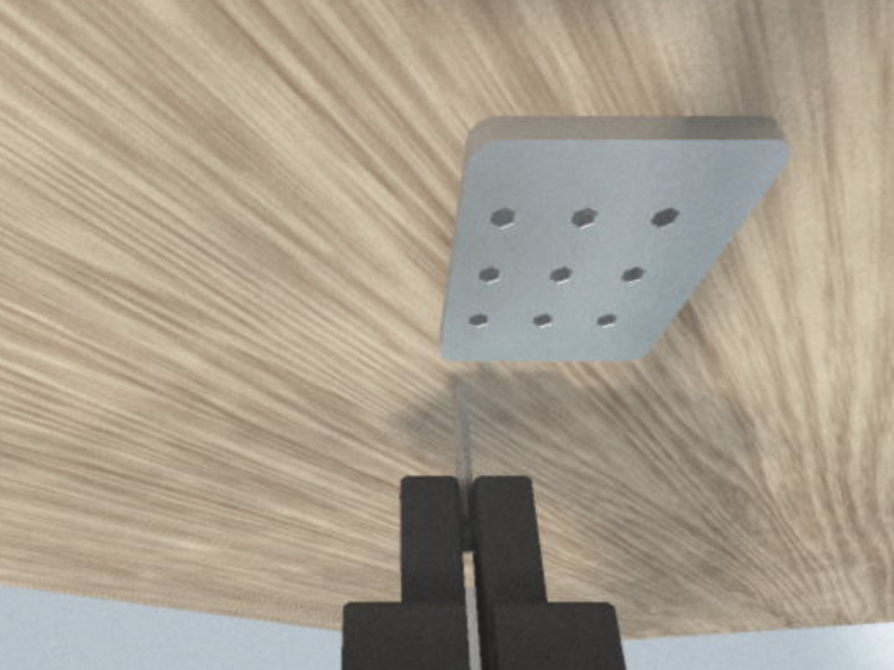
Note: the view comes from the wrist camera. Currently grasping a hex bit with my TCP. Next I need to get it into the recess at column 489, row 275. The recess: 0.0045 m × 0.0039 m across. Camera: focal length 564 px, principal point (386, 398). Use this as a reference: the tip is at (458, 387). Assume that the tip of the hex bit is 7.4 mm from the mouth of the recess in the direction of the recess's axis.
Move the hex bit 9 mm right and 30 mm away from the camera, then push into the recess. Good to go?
No. That move goes the wrong way. Tilt the hex bit's tail end 4° towards the camera, pivoting on its tip. Move the hex bit 9 mm right and 30 mm towards the camera. Then push it straight in.
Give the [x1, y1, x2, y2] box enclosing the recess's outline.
[478, 268, 500, 282]
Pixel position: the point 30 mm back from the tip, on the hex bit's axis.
(466, 513)
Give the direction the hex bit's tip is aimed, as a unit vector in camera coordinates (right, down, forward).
[0.00, -0.90, 0.43]
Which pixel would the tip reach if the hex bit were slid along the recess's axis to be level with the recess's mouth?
(457, 360)
